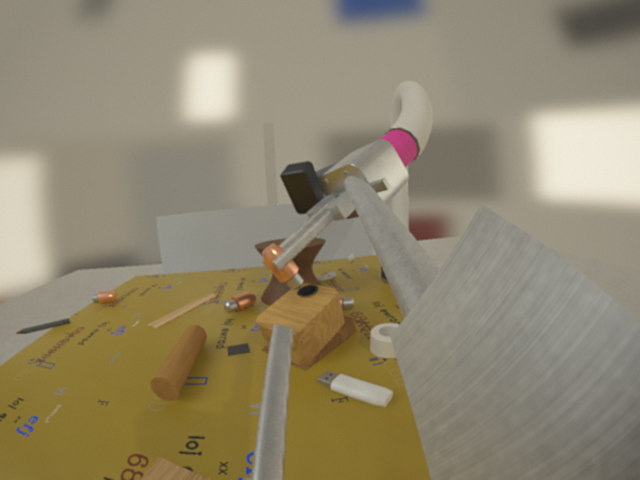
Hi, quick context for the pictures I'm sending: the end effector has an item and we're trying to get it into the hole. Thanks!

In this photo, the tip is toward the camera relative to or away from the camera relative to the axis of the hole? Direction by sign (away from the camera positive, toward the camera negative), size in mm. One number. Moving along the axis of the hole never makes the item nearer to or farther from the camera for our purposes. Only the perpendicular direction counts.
+4.3
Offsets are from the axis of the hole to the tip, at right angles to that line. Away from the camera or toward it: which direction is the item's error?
Away from the camera.
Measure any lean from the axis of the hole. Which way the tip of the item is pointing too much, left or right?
It points too much to the right.
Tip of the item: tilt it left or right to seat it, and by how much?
Left by 20.5°
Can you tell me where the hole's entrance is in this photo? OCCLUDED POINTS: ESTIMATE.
(307,290)
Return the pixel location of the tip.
(298,286)
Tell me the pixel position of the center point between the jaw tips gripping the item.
(270,266)
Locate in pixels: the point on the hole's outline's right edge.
(315,288)
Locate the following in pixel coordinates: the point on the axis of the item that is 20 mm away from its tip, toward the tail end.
(284,269)
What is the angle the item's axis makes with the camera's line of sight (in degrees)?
67.4
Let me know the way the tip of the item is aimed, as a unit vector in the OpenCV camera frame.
[0.56, 0.78, 0.30]
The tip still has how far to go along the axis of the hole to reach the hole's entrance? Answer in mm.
4.9 mm
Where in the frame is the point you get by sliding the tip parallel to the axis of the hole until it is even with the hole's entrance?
(299,290)
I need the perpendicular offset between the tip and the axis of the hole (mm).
8.2
